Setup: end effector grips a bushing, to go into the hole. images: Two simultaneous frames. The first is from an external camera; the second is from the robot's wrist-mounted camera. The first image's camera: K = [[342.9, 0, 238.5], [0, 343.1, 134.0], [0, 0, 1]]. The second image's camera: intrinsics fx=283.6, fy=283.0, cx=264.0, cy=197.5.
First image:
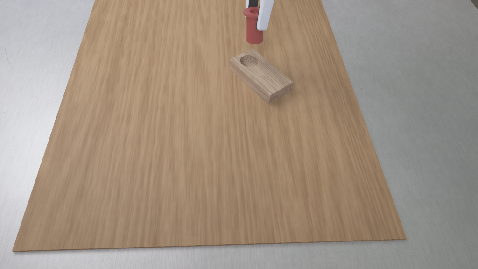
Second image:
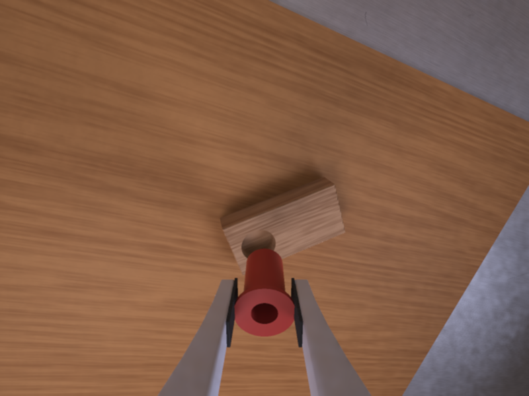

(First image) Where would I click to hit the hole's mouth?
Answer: (249, 61)
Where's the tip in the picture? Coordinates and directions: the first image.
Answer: (254, 40)
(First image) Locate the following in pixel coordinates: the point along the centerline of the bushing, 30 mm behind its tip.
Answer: (255, 13)
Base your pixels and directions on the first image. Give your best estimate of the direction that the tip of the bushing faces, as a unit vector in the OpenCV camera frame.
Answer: [0.02, 0.75, 0.66]
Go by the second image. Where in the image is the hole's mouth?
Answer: (258, 245)
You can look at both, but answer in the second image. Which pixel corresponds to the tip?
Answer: (264, 264)
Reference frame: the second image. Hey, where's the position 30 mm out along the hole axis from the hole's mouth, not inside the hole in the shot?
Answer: (272, 277)
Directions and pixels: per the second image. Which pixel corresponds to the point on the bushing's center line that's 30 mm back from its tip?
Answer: (264, 309)
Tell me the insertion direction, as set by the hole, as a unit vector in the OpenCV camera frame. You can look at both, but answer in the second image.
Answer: [-0.23, -0.35, 0.91]
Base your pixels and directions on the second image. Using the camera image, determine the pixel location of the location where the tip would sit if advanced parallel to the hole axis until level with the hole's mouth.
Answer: (254, 239)
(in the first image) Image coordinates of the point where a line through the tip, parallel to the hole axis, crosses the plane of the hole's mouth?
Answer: (252, 58)
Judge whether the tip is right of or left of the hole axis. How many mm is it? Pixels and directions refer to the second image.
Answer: left, 1.0 mm
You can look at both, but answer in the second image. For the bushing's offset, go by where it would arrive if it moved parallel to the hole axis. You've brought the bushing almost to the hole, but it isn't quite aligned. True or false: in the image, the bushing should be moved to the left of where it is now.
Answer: False
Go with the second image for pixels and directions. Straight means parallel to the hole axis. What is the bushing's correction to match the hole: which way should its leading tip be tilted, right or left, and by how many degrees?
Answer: Left, 13 degrees
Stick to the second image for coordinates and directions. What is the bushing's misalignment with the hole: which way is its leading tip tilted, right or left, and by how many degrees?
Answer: Right, 13 degrees
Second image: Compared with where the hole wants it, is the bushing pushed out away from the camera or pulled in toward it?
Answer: Pulled in
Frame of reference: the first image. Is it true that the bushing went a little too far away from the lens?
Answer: Yes
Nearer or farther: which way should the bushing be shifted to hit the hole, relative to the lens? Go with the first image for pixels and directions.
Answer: Nearer
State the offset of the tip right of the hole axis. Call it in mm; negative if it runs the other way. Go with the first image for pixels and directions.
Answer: 2.8
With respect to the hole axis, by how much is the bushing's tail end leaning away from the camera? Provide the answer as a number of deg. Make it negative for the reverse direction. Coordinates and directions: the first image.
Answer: 11
